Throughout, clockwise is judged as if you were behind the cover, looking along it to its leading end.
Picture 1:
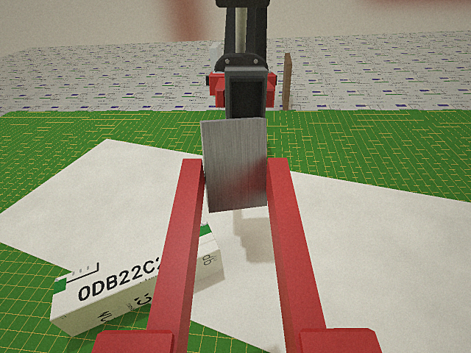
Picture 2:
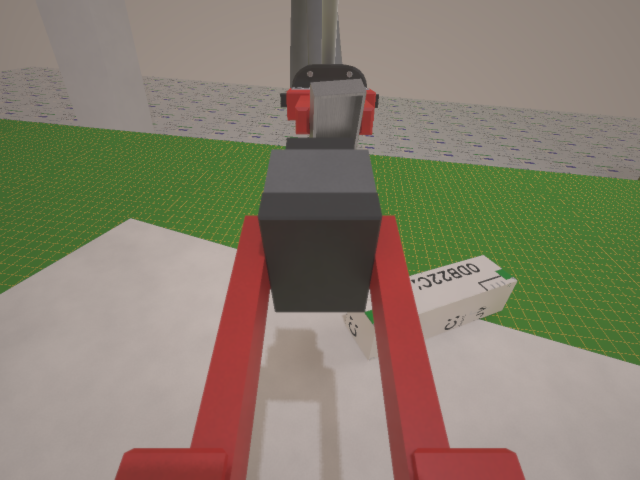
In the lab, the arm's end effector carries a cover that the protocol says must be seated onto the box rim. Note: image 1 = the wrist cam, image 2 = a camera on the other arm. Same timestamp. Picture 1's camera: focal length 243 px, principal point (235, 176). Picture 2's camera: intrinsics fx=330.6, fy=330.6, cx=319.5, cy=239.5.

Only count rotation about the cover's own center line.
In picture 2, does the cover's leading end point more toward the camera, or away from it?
toward

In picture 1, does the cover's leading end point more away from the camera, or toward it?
away
